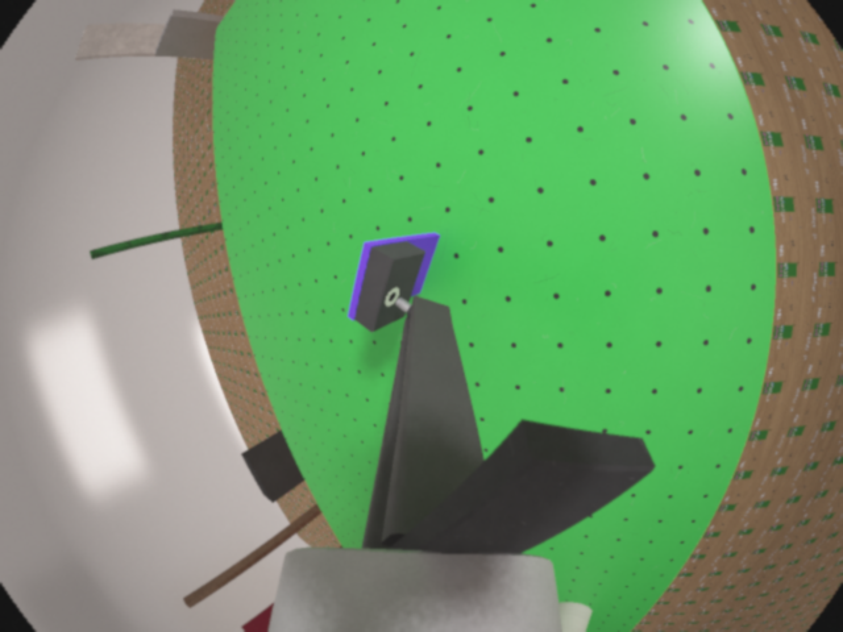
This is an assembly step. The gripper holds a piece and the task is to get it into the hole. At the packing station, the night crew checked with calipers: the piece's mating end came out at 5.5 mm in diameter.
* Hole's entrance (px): (392, 297)
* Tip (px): (398, 301)
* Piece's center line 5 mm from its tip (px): (404, 305)
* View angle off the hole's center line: 62 degrees
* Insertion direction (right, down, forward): [-0.78, -0.51, 0.37]
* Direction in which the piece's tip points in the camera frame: [-0.71, -0.50, 0.49]
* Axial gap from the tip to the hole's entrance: 4.8 mm
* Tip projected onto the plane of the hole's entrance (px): (392, 297)
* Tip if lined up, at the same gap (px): (398, 301)
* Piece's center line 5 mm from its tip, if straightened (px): (405, 305)

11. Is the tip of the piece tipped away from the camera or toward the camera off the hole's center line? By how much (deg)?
Unclear from this view: probably between 12 degrees toward and 25 degrees away. A closer look or another angle would help.
